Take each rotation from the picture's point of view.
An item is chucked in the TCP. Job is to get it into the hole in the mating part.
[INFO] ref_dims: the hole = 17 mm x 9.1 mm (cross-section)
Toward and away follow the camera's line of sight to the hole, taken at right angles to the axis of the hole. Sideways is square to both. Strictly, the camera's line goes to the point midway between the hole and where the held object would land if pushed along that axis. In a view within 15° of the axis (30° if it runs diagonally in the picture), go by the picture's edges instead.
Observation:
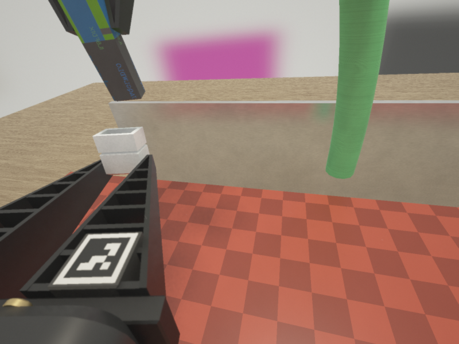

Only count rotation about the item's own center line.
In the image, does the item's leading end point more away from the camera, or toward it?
away
